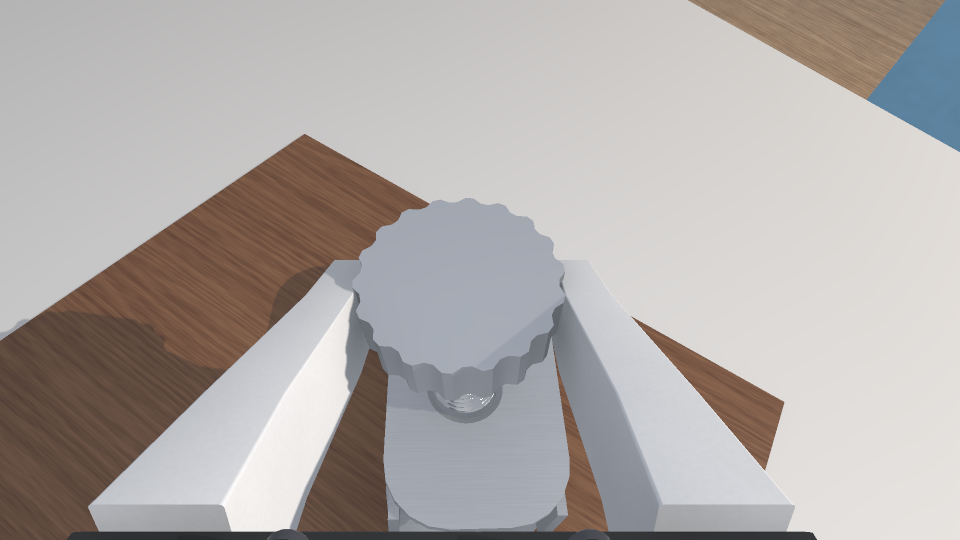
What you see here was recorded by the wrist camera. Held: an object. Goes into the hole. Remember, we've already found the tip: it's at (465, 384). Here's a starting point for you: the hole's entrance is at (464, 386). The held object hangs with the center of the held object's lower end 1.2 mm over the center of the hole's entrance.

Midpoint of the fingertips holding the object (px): (461, 296)
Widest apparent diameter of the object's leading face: 57 px
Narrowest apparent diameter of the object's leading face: 53 px
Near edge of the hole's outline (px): (458, 416)
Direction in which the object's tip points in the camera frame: [0.00, 0.58, 0.81]
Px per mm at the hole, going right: 3.1
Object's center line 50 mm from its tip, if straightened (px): (484, 294)
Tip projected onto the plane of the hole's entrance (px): (464, 386)

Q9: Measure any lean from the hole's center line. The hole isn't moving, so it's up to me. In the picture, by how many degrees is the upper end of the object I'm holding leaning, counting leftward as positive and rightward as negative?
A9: 6°

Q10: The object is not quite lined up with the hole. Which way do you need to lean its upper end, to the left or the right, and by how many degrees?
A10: To the right, 6°

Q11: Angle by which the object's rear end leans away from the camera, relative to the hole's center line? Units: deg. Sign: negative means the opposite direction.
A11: -3
